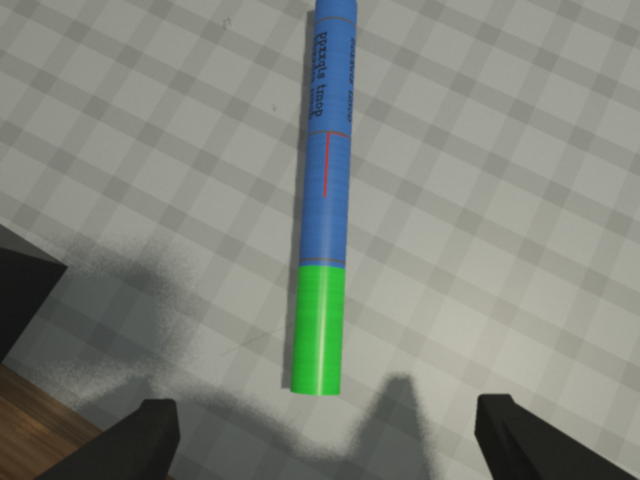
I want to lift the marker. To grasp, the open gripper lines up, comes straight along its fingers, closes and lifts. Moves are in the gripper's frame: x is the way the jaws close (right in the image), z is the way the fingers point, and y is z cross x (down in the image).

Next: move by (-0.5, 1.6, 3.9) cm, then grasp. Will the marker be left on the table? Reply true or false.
false

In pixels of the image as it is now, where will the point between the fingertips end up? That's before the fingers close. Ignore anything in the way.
(309, 382)

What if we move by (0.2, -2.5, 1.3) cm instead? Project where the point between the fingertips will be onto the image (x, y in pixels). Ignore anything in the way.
(332, 301)

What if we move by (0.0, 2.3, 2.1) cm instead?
(327, 436)

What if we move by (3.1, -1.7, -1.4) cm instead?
(474, 390)

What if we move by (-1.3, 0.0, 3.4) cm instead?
(283, 345)

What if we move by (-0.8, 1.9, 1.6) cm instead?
(298, 434)
